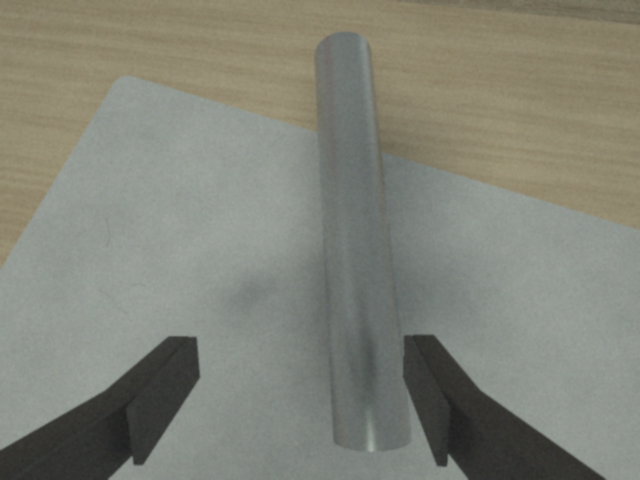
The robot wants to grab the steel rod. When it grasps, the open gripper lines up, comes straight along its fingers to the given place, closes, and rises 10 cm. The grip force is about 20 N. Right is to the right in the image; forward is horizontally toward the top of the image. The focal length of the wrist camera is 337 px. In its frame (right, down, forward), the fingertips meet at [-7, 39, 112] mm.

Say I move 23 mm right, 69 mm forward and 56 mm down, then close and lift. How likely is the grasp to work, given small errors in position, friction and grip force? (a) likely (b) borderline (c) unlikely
b

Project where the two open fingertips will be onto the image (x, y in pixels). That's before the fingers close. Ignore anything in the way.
[291, 217] and [416, 215]

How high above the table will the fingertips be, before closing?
13 mm

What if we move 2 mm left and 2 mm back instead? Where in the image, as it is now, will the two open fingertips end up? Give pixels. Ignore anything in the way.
[193, 364] and [398, 363]

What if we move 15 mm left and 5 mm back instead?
[152, 374] and [357, 373]
